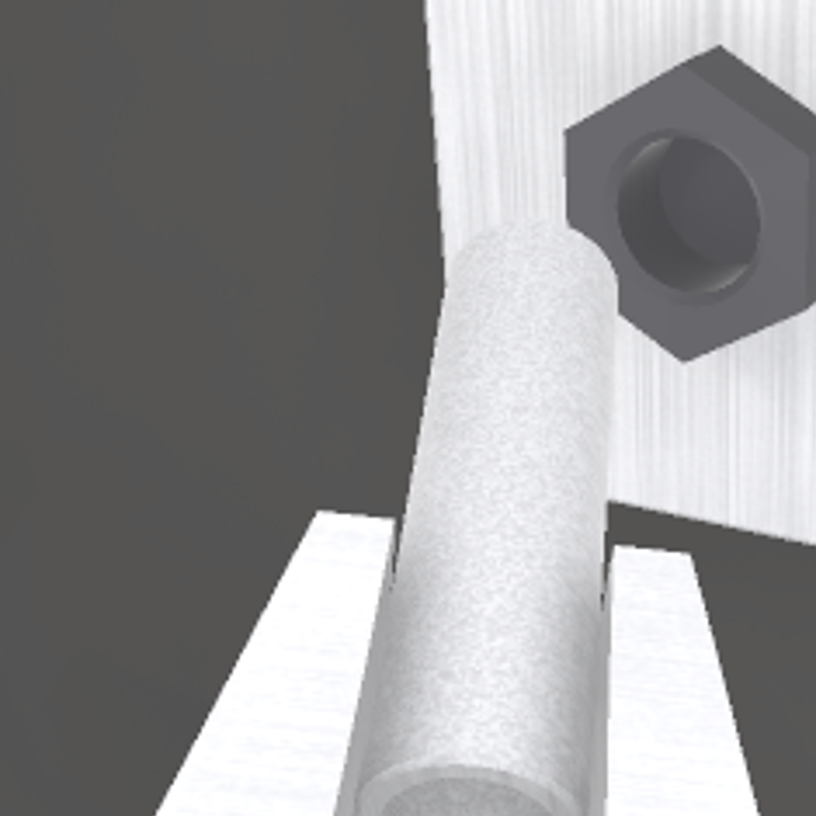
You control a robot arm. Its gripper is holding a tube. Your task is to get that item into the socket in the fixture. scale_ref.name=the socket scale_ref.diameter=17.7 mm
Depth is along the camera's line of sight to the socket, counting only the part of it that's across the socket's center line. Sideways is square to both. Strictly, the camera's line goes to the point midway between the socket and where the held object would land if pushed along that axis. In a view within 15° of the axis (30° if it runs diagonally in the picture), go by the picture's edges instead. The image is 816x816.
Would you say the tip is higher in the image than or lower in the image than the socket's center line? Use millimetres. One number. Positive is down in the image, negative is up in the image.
-1.6
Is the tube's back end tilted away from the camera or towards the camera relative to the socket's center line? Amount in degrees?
towards, 13°
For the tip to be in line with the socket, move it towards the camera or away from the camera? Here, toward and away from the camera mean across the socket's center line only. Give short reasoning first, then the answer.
Tip at (532, 291), socket at (682, 219)
Gap along the axis ≈ 27.7 mm
Pushed straight in, it lands at (661, 214)
Its miss has a component of 15.9 px away from the camera
Scale that way ≈ 7.76 px/mm
Offset = 15.9 / 7.76 = 2.0 mm
Answer: towards
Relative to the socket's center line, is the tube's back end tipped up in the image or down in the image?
down
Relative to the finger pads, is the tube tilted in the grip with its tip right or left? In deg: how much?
0°
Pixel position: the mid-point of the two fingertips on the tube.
(496, 601)
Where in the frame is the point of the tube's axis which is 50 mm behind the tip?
(488, 671)
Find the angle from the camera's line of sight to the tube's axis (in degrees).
36°
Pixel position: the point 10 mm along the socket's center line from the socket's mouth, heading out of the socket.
(639, 245)
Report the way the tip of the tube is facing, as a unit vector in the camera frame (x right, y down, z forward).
[0.07, -0.69, 0.72]
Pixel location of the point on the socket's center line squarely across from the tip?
(554, 297)
